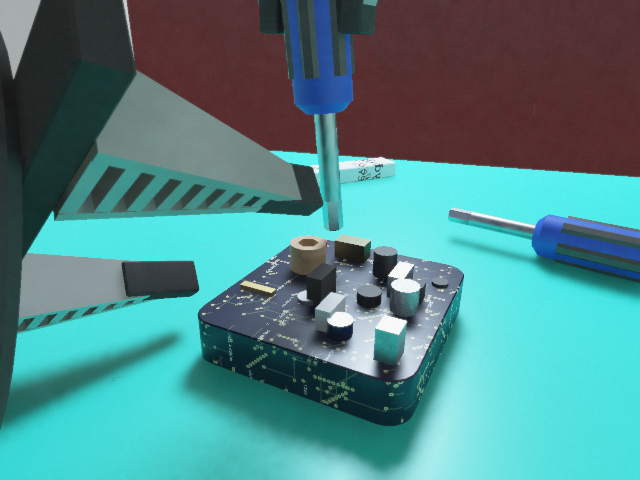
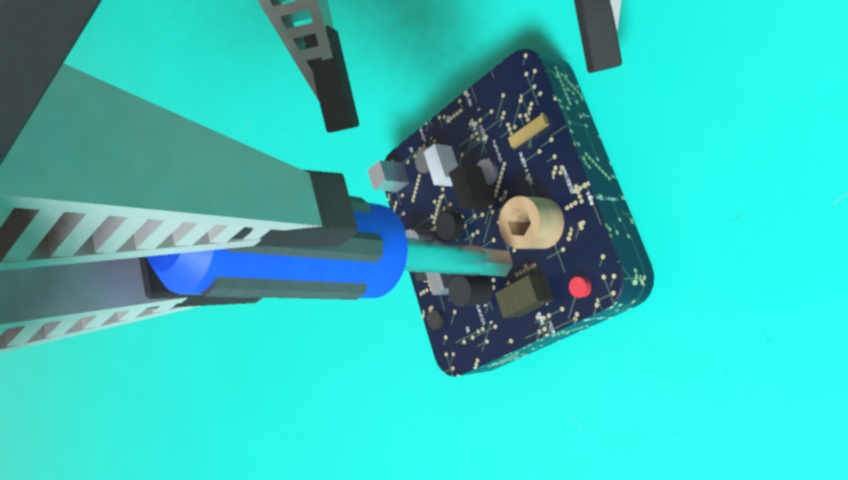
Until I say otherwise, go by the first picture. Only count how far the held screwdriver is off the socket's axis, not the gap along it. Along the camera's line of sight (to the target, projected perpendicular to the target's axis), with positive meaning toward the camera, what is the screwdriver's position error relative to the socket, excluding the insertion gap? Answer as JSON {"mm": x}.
{"mm": -4}
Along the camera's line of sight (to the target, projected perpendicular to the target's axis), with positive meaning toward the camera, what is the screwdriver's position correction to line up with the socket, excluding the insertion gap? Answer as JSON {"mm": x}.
{"mm": 4}
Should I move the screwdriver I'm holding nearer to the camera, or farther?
I should move it nearer.
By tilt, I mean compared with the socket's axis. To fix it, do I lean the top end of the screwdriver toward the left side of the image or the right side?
Right side
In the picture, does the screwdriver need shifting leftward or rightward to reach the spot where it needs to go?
It needs shifting leftward.
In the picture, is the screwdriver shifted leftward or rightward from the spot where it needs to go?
It's shifted rightward.
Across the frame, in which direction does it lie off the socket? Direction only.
right
